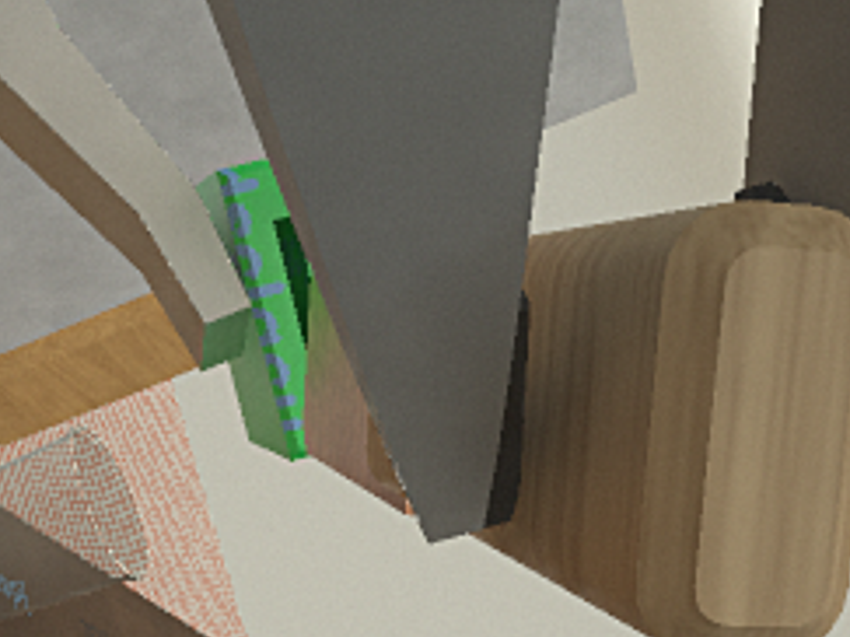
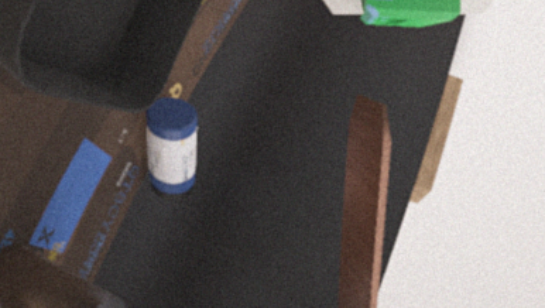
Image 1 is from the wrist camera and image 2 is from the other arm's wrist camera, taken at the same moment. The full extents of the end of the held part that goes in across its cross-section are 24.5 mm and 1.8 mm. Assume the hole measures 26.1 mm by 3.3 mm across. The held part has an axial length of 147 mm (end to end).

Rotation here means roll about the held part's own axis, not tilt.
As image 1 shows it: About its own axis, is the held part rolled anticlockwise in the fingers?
No
